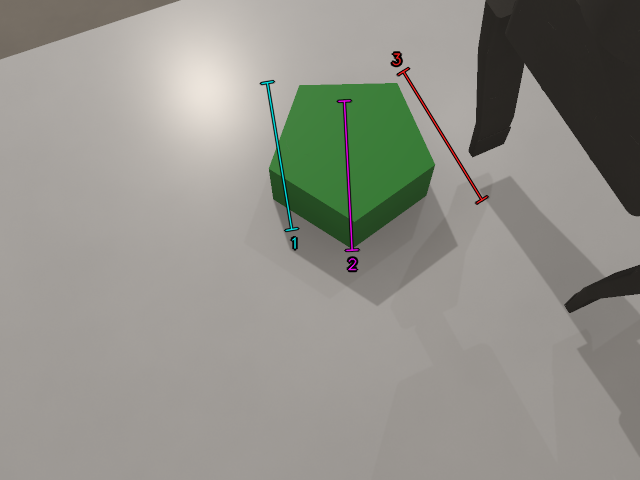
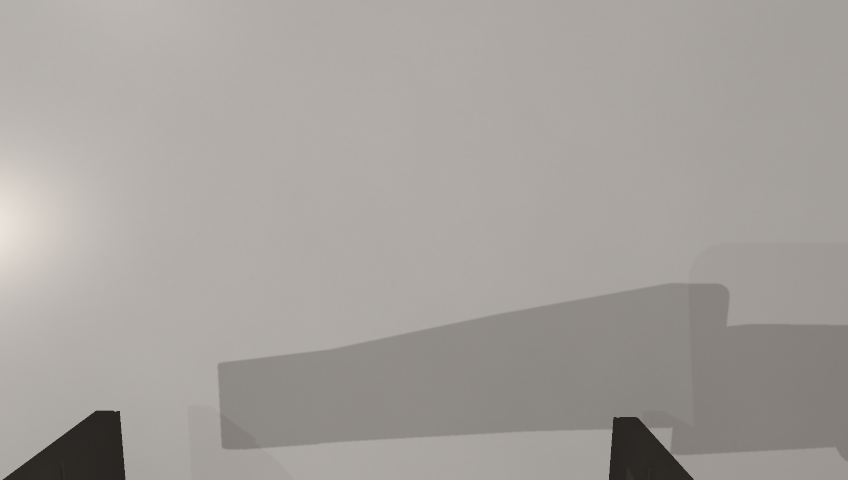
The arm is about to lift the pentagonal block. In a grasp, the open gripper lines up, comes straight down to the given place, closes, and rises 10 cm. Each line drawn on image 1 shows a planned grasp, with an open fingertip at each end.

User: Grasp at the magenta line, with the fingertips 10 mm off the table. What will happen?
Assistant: It's held firmly, and lifts cleanly.

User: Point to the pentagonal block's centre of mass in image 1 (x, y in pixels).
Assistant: [349, 159]
